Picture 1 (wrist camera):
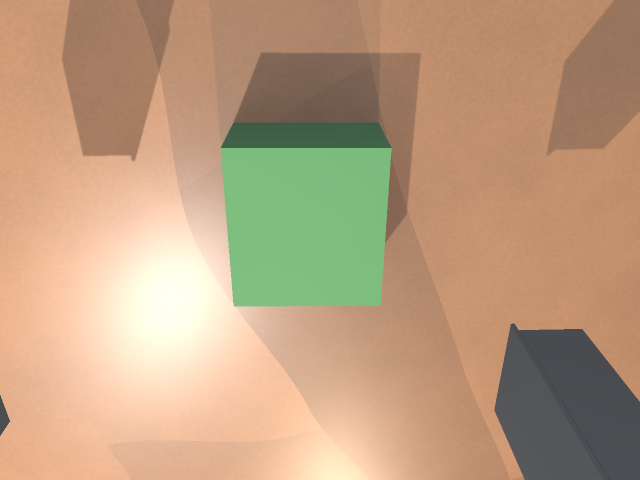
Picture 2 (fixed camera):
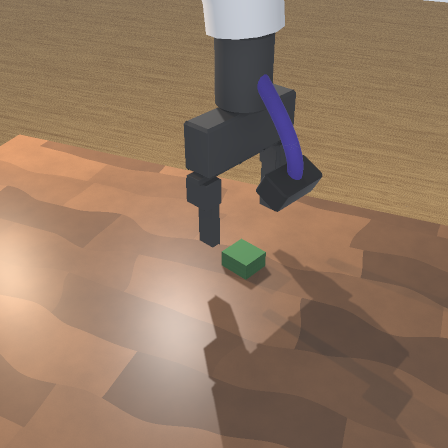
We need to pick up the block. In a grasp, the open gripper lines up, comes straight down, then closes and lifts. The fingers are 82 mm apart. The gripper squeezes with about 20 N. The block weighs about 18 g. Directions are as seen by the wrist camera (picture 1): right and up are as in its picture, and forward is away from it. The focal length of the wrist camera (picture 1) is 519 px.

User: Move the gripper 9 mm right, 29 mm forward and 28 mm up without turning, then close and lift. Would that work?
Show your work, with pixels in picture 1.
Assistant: Open fingertips: [119, 214] and [496, 208]
Their height above the table: 6 mm
Way in: clear.
The fingers overlap it by 13 mm from their tips.
Width at the pads: 30 mm
Once gripped, the pads press on it head-on.
Weight: about 18 g
Center of mass: [306, 213], 1 mm horizontally from the middle of where it's gripped
The pads can hold that.
Answer: Yes.

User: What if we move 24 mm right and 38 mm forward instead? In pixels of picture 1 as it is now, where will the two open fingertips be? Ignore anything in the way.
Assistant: [198, 336] and [545, 328]
